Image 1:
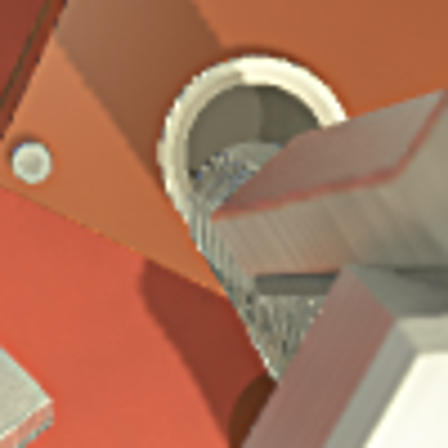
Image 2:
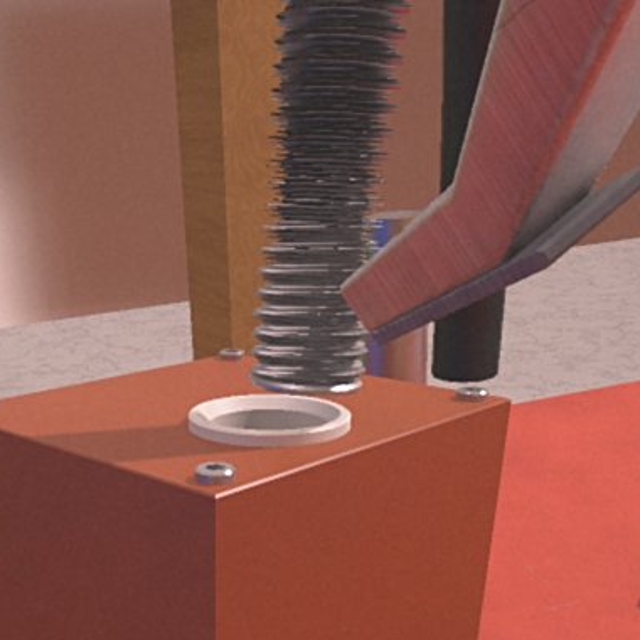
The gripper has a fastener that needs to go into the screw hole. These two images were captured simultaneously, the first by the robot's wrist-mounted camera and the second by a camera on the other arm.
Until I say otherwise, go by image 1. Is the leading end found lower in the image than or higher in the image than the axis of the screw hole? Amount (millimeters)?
7 mm lower
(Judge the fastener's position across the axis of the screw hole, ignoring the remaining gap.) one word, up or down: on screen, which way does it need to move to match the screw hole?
up
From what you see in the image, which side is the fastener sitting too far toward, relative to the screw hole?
The left
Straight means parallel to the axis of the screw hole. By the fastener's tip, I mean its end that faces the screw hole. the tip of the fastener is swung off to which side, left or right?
left
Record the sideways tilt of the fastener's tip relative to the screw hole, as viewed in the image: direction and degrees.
Left, 2°
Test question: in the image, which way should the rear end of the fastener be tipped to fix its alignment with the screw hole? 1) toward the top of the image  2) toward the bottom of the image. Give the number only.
1
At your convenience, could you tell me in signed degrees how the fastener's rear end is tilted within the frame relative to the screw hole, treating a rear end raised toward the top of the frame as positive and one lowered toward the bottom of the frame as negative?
-3°
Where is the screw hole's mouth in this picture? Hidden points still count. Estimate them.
x=259, y=156
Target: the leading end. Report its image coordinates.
x=252, y=208
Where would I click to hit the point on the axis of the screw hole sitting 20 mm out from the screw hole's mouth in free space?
x=283, y=175
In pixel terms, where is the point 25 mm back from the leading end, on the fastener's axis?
x=289, y=251
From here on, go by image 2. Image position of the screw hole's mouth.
x=268, y=412
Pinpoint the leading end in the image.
x=304, y=385
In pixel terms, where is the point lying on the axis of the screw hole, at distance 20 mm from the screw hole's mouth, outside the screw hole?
x=271, y=294
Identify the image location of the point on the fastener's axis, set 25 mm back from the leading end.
x=320, y=228
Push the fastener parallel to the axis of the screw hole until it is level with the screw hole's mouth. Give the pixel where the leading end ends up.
x=303, y=416
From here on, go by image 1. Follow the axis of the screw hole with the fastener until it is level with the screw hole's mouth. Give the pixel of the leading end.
x=246, y=202
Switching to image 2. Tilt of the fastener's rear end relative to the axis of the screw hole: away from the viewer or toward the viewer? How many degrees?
1° away
